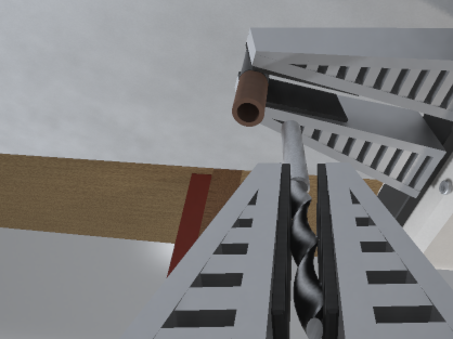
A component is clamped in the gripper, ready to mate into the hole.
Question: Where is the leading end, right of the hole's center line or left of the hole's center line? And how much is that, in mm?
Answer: Right, 10.1 mm
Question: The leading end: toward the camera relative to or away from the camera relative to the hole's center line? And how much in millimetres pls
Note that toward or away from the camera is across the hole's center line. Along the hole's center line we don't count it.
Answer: Toward, 1.8 mm
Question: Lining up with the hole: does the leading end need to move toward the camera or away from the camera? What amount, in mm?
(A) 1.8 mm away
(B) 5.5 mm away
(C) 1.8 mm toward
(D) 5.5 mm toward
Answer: A
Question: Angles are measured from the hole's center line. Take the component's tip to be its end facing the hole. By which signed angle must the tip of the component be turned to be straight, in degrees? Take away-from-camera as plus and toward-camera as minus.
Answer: -7.4°
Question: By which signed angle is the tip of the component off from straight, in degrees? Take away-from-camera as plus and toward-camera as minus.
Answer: +7.4°
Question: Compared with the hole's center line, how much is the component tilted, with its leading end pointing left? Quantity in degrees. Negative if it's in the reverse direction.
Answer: +2.9
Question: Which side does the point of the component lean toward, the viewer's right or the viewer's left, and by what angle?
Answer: The viewer's left, 2.9°
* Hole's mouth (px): [248, 112]
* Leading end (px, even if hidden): [290, 128]
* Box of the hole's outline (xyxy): [236, 102, 259, 122]
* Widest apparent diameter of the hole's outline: 23 px
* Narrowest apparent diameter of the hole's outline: 19 px
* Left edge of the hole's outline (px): [236, 111]
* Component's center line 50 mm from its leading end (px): [309, 288]
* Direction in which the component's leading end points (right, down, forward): [-0.11, -0.56, 0.82]
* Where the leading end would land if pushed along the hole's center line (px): [291, 111]
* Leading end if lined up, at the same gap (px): [245, 129]
